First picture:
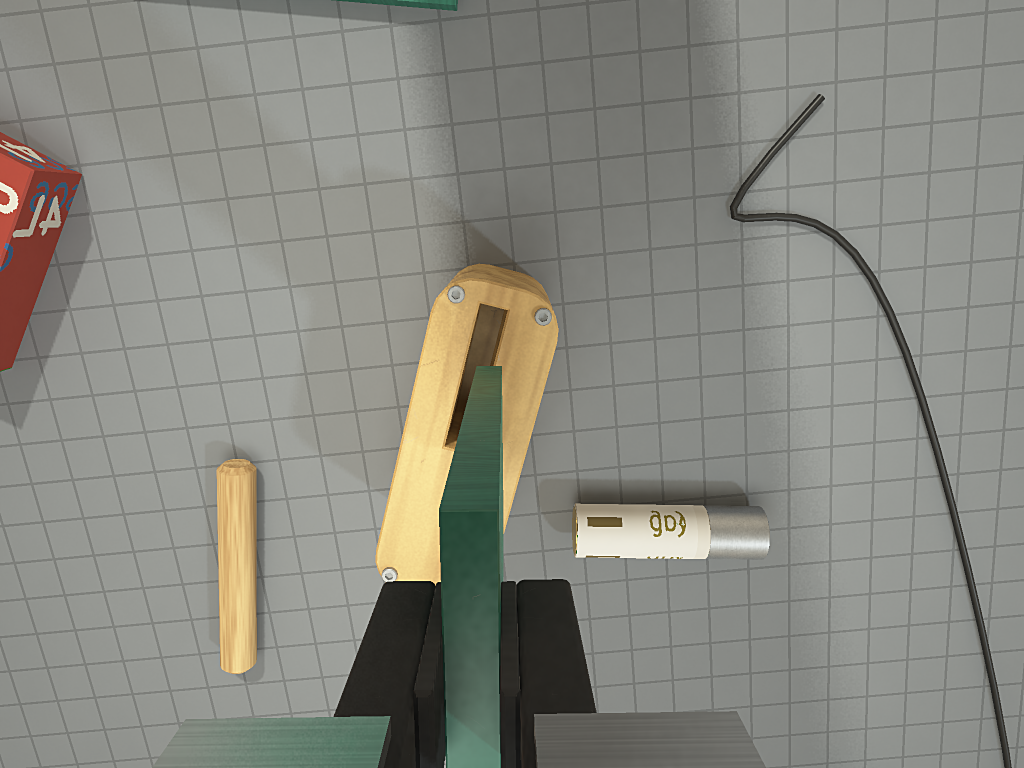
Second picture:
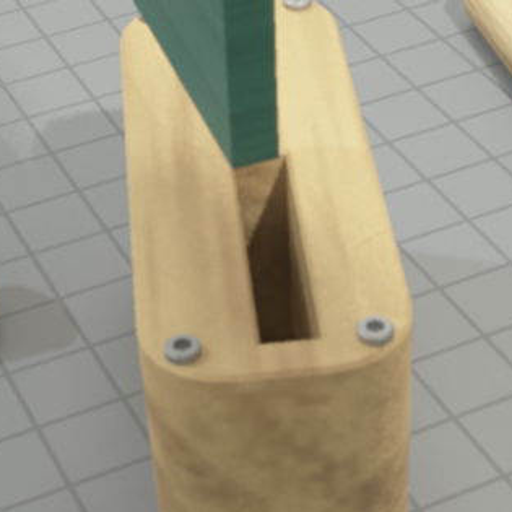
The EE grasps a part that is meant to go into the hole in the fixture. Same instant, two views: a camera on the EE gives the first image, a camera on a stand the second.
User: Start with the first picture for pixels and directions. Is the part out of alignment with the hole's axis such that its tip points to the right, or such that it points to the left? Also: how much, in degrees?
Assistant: 0°
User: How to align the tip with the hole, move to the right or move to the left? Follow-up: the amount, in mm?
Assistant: 6.4 mm left
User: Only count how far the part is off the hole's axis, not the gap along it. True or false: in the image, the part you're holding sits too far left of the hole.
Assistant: False
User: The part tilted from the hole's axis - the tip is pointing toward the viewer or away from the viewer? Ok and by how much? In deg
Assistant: 4° away
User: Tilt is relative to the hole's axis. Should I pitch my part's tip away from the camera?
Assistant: No.
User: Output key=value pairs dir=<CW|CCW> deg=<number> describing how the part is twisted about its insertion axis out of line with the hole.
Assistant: dir=CCW deg=15
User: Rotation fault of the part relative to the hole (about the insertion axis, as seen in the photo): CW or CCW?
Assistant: CCW
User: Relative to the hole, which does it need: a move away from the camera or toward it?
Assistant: toward
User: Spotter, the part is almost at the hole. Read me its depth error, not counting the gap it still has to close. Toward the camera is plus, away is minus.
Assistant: -10.8 mm
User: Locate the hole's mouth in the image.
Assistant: (475, 380)
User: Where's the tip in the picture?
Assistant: (490, 445)
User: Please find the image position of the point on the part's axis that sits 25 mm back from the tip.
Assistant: (488, 476)
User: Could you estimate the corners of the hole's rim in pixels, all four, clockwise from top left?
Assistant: (479, 303), (507, 310), (470, 453), (444, 447)
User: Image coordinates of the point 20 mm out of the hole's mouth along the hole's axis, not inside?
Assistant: (470, 400)
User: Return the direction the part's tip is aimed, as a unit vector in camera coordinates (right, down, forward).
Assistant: [-0.01, -0.17, 0.98]
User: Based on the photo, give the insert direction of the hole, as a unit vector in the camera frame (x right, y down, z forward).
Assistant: [0.00, -0.25, 0.97]
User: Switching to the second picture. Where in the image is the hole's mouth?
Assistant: (273, 239)
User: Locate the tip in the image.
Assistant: (202, 76)
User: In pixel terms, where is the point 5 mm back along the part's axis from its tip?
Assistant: (199, 43)
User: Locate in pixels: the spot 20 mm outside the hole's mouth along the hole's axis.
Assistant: (267, 107)
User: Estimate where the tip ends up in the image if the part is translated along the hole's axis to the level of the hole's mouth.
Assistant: (212, 200)
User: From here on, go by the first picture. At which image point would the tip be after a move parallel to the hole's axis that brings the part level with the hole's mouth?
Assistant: (492, 421)
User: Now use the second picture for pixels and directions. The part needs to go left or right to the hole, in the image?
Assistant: Right
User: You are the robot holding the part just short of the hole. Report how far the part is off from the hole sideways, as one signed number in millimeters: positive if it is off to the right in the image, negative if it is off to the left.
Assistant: -7.9 mm
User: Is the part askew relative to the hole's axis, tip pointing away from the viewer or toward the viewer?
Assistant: Away
